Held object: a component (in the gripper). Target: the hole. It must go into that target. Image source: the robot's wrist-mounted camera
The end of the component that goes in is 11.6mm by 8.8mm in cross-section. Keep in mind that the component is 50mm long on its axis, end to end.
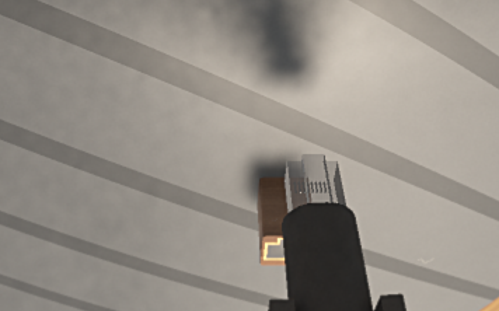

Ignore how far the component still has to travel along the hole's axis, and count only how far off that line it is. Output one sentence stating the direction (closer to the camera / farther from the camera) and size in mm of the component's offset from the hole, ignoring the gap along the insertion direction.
The component is 34.0 mm closer to the camera.

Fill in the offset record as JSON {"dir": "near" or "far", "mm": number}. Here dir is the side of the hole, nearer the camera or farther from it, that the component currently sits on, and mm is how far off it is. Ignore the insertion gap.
{"dir": "near", "mm": 34.0}

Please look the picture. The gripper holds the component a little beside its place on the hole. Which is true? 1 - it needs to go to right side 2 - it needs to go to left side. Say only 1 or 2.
2
